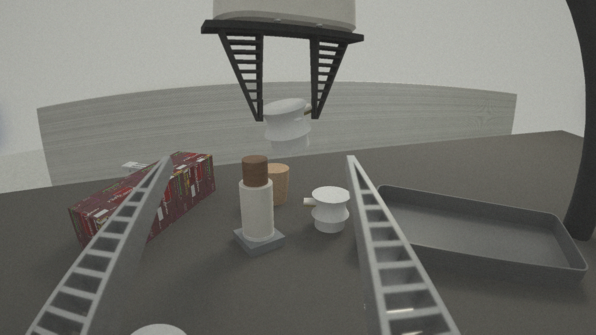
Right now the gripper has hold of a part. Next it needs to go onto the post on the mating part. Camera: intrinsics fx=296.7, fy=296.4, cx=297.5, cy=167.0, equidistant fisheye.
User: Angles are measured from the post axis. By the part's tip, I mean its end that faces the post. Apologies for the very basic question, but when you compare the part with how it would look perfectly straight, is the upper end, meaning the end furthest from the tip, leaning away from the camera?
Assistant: No
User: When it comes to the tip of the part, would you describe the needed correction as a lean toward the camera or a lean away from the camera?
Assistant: Toward
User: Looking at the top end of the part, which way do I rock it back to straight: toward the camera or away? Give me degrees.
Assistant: Away from the camera, 8°
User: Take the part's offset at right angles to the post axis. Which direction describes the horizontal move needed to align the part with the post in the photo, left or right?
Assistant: Left
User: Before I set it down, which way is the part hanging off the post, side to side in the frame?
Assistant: Right
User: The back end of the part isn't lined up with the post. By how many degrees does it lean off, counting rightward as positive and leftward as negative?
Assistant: -11°
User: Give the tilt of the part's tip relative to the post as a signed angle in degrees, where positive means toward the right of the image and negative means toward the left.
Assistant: +11°
